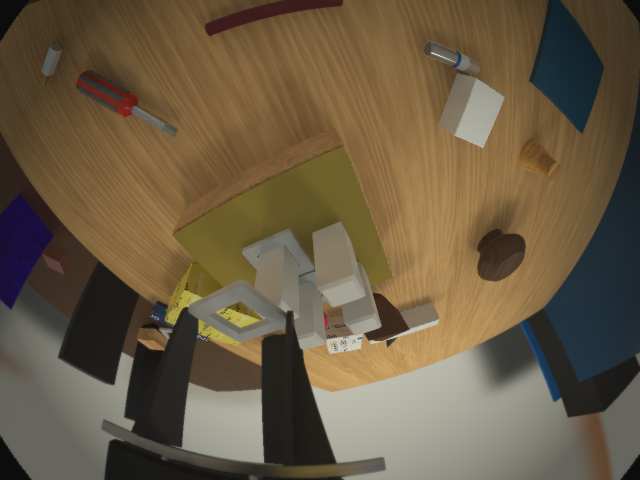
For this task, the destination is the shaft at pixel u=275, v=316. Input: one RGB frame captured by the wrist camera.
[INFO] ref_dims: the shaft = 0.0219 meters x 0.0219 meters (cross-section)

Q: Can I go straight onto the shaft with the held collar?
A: Not yet. Tilt the held collar's tail end 2.4° left, pivoting on its leading end. Roll it 4.6° clockwise, as seen from its tail end. Shift the held collar 20 mm right and 15 mm farther from the camera. Then slide it straight on.
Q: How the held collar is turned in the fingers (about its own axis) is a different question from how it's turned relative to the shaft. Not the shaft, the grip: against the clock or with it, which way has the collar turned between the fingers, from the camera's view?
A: against
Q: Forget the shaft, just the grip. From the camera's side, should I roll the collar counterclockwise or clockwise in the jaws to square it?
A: clockwise
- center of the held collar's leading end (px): (240, 312)
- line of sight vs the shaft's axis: 57.4°
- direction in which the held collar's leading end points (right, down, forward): [-0.13, -0.64, 0.76]
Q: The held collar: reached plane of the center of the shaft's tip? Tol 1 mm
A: no
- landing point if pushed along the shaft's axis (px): (243, 297)
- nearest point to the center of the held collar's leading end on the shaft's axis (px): (275, 330)
